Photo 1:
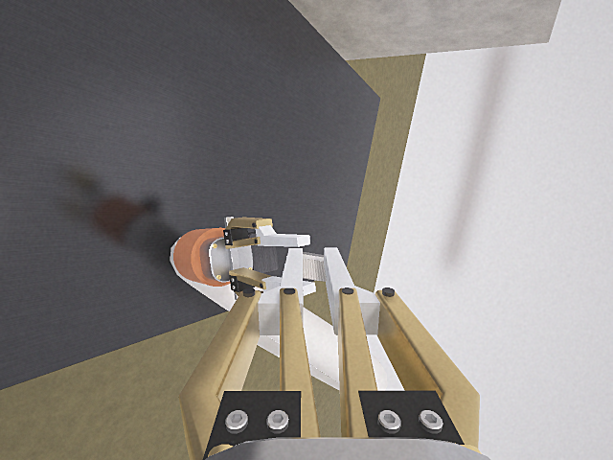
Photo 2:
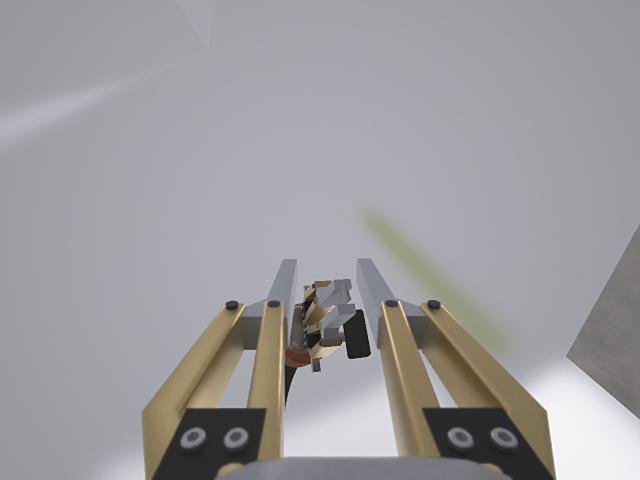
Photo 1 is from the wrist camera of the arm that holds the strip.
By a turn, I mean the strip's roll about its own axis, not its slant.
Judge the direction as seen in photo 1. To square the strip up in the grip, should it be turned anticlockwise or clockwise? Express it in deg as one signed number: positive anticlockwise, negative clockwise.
+10

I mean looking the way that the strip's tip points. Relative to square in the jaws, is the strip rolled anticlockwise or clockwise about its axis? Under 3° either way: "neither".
clockwise

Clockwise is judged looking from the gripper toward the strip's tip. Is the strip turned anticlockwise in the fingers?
no

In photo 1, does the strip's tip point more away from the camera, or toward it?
away
